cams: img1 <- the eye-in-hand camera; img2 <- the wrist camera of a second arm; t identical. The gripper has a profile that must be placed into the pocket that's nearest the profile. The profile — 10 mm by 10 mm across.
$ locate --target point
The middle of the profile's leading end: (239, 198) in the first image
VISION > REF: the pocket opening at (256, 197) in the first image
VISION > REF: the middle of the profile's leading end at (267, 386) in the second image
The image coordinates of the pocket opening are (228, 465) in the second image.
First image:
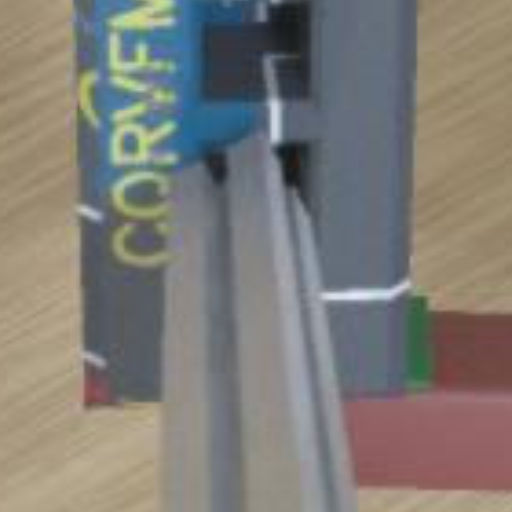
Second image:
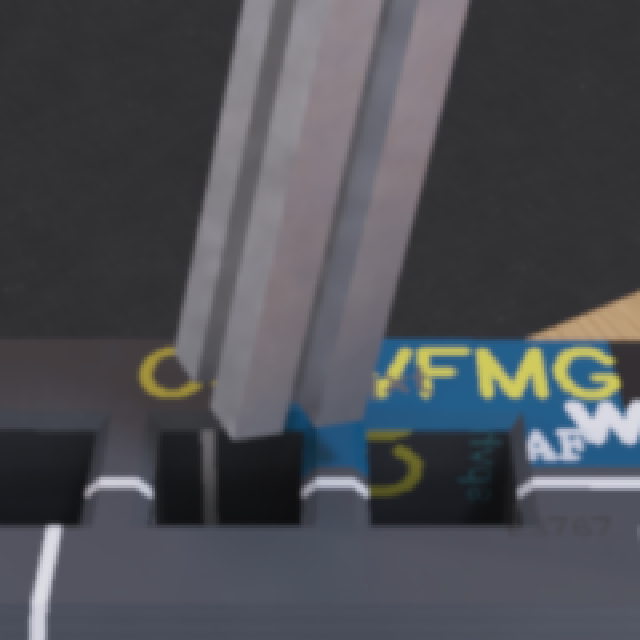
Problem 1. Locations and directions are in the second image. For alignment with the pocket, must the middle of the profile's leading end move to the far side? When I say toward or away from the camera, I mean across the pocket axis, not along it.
No

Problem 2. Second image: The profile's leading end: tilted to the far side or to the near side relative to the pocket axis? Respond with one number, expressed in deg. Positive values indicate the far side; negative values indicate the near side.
-1

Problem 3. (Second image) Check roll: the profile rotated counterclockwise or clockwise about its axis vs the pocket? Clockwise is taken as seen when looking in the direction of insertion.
Counterclockwise
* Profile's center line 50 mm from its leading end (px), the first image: (252, 387)
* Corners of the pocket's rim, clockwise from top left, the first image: (202, 150), (310, 147), (309, 242), (203, 246)
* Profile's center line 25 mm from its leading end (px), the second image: (338, 68)
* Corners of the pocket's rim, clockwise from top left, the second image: (159, 418), (303, 419), (301, 516), (146, 516)
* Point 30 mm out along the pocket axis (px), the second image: (218, 88)
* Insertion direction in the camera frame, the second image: [-0.01, 0.89, 0.45]
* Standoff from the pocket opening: 5.4 mm
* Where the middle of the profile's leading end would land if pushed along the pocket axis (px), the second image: (268, 447)
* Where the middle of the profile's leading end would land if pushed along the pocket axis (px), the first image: (236, 172)
